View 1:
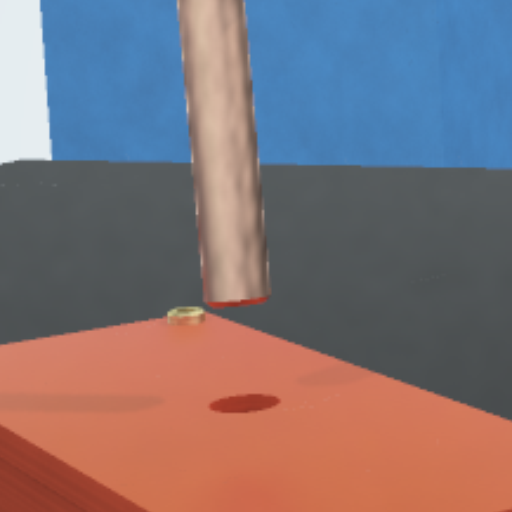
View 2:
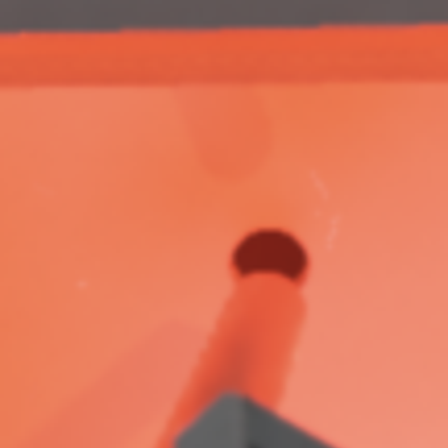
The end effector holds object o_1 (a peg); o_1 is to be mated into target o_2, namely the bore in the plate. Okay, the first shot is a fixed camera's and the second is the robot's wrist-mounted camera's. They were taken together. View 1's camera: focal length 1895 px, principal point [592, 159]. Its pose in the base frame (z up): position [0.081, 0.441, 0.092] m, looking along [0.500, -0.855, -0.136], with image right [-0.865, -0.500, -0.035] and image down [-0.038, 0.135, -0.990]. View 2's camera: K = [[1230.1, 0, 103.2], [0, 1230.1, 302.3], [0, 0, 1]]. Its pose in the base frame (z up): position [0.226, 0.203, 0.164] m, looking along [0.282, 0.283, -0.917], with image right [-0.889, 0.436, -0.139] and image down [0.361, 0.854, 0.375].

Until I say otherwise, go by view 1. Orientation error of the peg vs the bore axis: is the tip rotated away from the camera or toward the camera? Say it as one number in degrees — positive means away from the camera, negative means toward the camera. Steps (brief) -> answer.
If it were straight, the peg would be seen about 78° from end-on
It's seen about 85° from end-on
Its rear end leans 85 - 78 = 7° away from the camera, so its tip points toward the camera
=> -7
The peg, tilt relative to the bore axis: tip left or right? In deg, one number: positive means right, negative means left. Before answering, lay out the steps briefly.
Tip at [238, 303]
30 mm back along its center line: [218, 81]
If it were straight, that would be at [224, 81]
The difference has a component of 6.7 px left
At about 7.64 px/mm, that's 6.7 / 7.64 = 0.9 mm
Its rear end leans asin(0.9 / 30) = 2° that way, so its tip points right
=> 2
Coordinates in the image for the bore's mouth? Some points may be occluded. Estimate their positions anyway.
[244, 403]
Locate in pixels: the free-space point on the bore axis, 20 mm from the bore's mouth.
[235, 258]
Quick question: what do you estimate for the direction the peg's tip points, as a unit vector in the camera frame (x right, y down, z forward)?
[0.09, 1.00, 0.02]
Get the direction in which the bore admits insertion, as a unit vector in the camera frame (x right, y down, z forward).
[0.03, 0.99, 0.14]
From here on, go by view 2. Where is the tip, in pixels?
[267, 309]
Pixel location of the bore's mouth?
[269, 265]
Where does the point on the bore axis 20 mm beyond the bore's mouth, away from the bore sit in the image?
[266, 332]
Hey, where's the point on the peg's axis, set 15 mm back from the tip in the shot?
[245, 363]
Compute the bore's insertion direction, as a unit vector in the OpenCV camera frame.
[0.14, -0.37, 0.92]
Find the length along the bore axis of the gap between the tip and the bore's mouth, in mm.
13.8 mm
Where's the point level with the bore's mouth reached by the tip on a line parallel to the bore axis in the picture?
[269, 265]
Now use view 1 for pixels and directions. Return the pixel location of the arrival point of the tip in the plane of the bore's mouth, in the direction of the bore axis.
[244, 403]
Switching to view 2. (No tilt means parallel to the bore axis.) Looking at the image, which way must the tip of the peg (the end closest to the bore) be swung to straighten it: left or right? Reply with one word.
left
